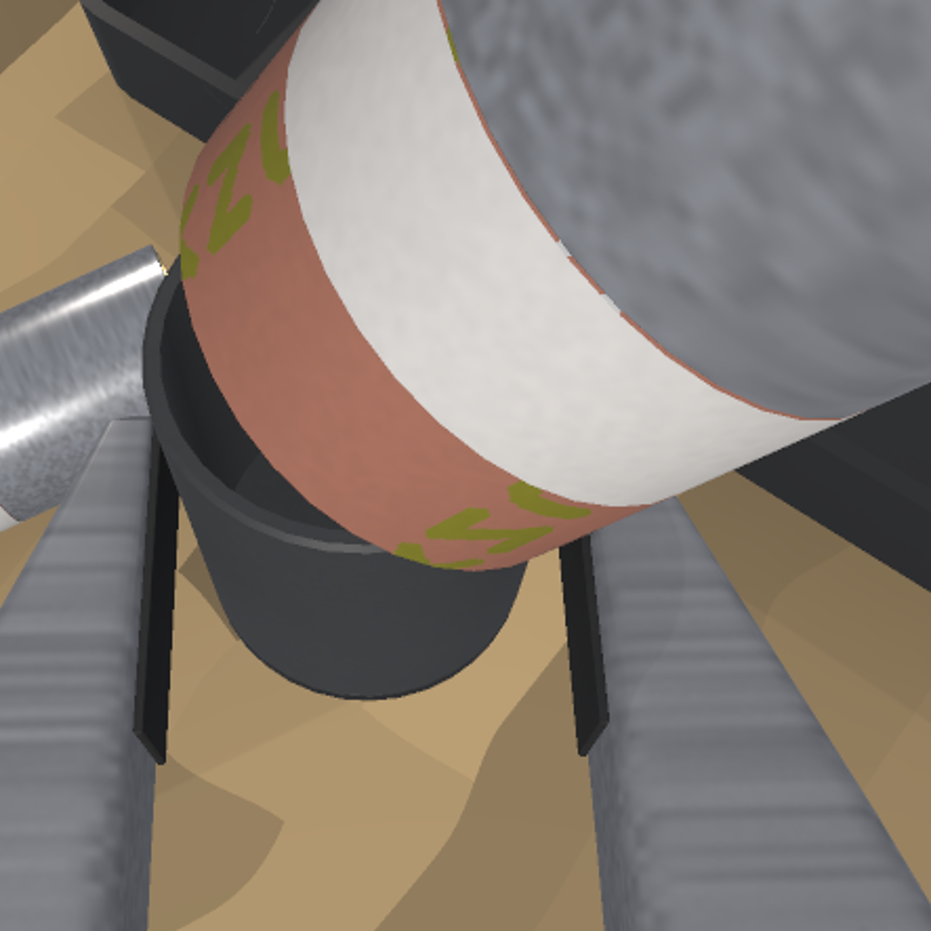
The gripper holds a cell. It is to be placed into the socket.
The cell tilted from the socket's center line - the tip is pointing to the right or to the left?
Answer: left
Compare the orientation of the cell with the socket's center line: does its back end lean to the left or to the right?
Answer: right
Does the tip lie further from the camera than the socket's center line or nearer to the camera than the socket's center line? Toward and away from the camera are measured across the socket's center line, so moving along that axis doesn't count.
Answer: nearer
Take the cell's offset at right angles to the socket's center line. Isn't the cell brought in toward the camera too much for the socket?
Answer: Yes
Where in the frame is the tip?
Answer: (416, 319)
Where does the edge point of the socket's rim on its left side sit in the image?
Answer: (161, 341)
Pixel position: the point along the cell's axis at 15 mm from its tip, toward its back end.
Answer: (641, 148)
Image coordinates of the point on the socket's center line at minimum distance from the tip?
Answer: (359, 162)
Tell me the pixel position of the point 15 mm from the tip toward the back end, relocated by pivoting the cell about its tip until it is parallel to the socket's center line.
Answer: (428, 102)
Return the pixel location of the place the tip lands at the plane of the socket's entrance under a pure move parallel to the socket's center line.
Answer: (407, 475)
